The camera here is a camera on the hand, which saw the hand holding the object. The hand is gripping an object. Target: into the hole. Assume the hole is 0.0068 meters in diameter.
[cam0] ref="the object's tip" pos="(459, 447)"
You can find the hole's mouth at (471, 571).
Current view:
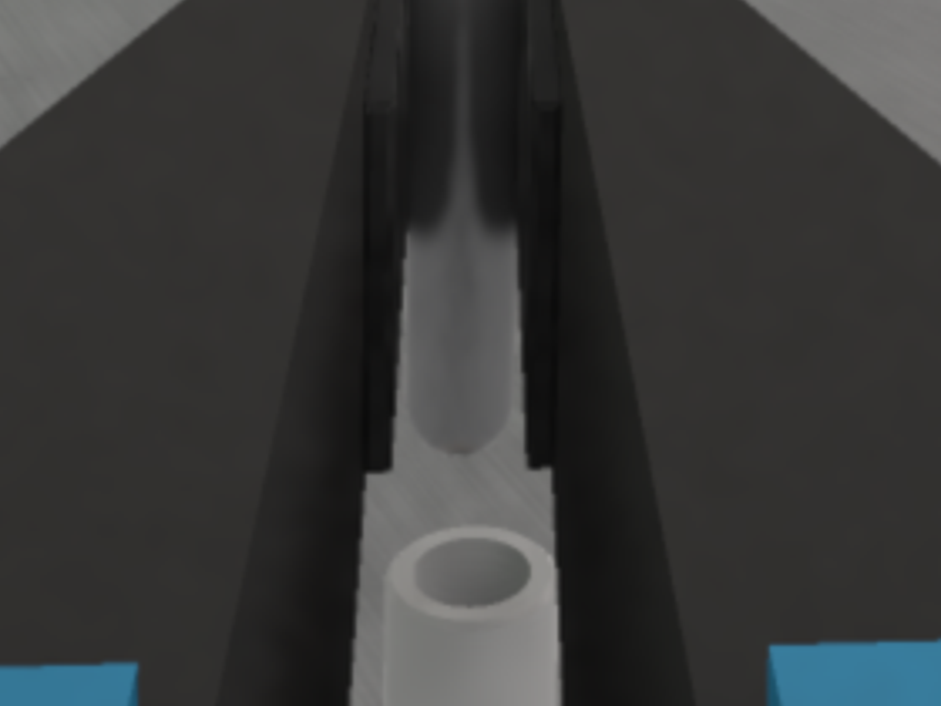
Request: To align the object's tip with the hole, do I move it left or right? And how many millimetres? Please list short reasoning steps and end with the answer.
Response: Tip at (459, 447), hole at (471, 571)
Gap along the axis ≈ 8.8 mm
Pushed straight in, it lands at (457, 594)
Its miss has a component of 13.8 px left
Scale that way ≈ 17.75 px/mm
Offset = 13.8 / 17.75 = 0.8 mm
=> 0.8 mm right
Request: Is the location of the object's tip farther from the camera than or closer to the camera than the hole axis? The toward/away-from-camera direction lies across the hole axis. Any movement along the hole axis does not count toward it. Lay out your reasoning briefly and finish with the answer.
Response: Tip at (459, 447), hole at (471, 571)
Gap along the axis ≈ 8.8 mm
Pushed straight in, it lands at (457, 594)
Its miss has a component of 22.3 px closer to the camera
Scale that way ≈ 10.53 px/mm
Offset = 22.3 / 10.53 = 2.1 mm
=> Closer
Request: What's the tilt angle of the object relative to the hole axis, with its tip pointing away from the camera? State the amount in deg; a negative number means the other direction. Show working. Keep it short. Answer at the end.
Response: If it were straight, the object would be seen about 60° from end-on
It's seen about 60° from end-on
Its rear end leans 60 - 60 = 0°
=> 0
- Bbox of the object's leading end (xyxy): [434, 434, 484, 461]
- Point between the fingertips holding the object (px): (463, 47)
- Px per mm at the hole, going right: 17.6
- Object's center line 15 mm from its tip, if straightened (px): (462, 191)
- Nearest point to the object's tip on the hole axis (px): (473, 427)
